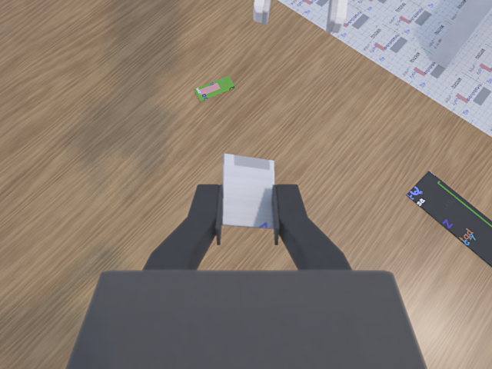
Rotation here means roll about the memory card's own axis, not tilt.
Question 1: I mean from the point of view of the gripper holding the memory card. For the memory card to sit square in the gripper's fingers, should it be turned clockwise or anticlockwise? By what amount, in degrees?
anticlockwise, 21°

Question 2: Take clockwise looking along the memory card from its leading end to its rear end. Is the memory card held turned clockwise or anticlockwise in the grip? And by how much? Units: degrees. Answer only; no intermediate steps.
anticlockwise, 21°

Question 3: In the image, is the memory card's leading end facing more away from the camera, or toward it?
away

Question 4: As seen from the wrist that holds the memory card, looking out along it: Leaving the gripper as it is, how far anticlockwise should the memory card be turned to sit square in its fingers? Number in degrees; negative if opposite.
21

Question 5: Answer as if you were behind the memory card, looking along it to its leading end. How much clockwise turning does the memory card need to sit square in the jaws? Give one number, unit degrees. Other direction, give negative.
-21
